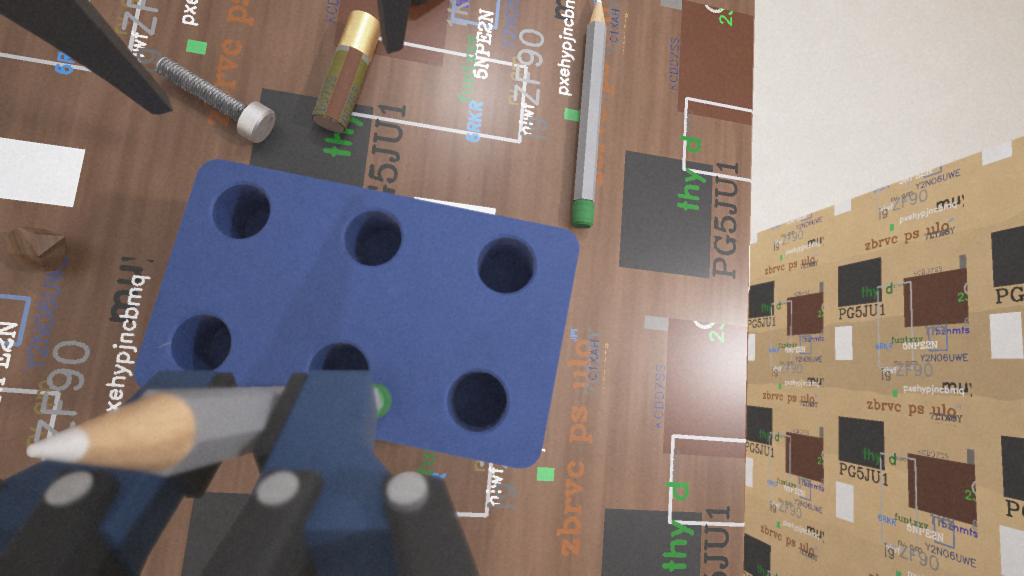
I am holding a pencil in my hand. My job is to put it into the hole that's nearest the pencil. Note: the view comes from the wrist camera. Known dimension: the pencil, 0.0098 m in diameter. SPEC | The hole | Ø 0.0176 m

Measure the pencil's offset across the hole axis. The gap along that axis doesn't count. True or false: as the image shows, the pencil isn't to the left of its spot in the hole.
True

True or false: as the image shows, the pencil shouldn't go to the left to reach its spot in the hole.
False

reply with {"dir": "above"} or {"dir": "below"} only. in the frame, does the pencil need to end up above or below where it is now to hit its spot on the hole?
{"dir": "above"}

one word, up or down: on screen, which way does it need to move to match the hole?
up

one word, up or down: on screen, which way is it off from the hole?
down
